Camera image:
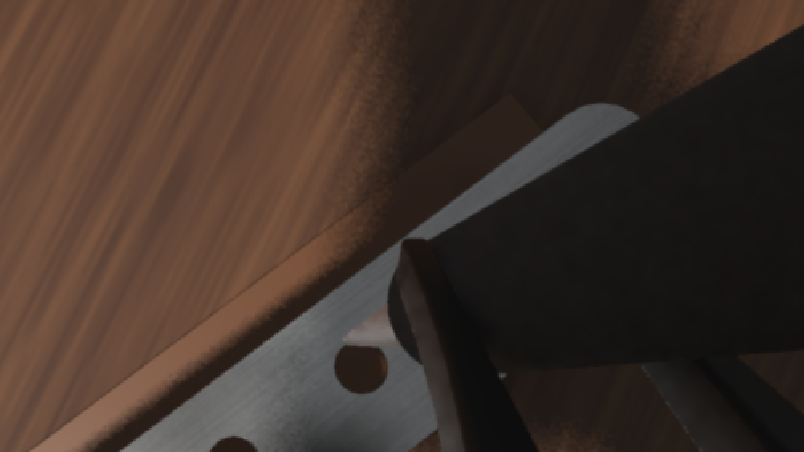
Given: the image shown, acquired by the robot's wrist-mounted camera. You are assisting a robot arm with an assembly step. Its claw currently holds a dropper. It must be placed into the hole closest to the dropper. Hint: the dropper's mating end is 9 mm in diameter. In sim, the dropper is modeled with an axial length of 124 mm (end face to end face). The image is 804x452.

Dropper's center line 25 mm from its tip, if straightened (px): (389, 327)
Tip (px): (349, 339)
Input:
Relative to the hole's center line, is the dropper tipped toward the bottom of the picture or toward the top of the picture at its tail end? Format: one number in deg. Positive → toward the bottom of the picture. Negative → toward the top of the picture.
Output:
0.0
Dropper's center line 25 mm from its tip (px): (387, 327)
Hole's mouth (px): (361, 367)
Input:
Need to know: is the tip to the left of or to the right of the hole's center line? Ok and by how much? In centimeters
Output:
0.69 cm left
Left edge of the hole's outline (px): (334, 367)
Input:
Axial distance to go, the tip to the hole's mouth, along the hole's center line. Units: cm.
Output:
Can't tell exactly from nearly end-on: probably 1.40 to 3.40 cm. A side view would help.
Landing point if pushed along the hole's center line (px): (321, 347)
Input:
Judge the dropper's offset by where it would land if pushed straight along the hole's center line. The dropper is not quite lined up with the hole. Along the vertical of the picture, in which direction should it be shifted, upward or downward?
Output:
Downward
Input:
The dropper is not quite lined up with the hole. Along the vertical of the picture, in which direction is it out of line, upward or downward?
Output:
Upward
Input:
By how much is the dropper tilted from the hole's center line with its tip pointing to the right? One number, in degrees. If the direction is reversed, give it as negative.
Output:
0.6
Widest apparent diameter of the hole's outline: 55 px
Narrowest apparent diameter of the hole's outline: 53 px
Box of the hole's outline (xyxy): [334, 340, 388, 394]
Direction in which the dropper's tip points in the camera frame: [0.01, 0.14, 0.99]
